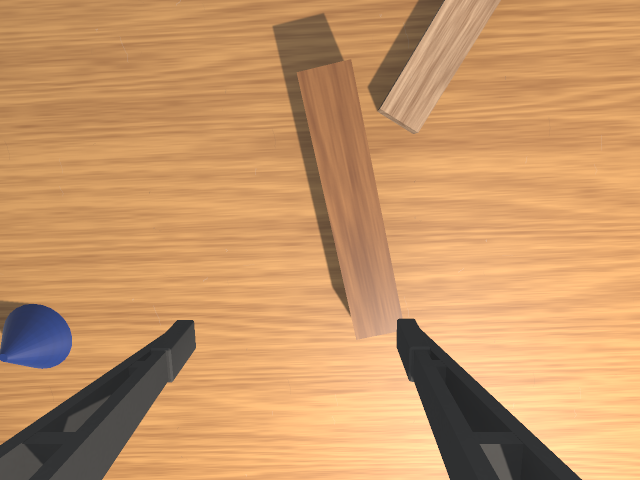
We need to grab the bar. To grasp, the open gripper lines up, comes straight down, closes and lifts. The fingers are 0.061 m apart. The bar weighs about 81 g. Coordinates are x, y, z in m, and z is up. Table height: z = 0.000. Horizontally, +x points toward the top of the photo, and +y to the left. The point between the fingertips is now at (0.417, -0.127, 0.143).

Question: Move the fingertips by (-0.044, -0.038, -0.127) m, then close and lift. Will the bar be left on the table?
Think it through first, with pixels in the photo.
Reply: Open fingertips: (323, 316) and (422, 315)
Their height above the table: 0.016 m
Way in: clear.
The fingers overlap it by 0.013 m from their tips.
Width at the pads: 0.031 m
Once gripped, the pads press on it about 5° from head-on.
Weight: about 81 g
Center of mass: (352, 205), 0.070 m horizontally from the middle of where it's gripped
The pads can hold that.
Answer: No

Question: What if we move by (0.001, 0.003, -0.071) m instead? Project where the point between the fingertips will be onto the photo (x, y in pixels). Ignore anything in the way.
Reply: (300, 268)

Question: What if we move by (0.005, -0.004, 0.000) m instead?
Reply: (309, 318)

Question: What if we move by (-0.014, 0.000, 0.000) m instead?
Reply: (294, 376)

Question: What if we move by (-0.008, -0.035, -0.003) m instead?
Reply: (409, 355)

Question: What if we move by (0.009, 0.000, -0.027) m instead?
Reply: (300, 278)

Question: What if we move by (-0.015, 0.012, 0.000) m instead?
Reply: (257, 378)

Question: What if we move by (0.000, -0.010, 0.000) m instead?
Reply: (329, 333)

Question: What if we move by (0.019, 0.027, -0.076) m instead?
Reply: (250, 229)
